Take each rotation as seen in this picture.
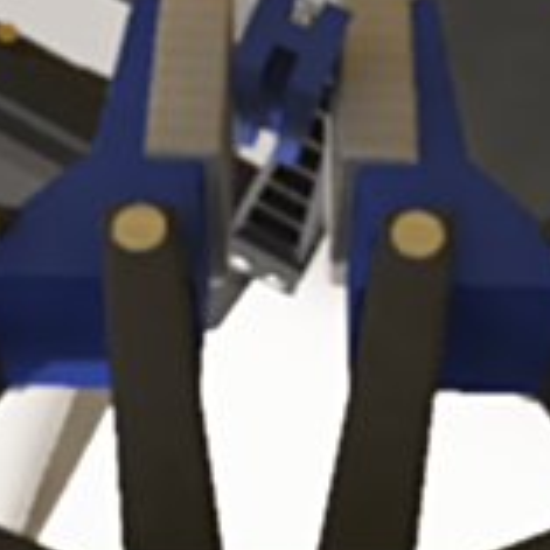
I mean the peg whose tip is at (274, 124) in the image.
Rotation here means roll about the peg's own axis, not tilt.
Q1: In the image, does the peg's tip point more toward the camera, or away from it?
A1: away
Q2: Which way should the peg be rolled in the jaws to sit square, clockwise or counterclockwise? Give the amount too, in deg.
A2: counterclockwise, 22°
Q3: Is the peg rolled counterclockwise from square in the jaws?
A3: no
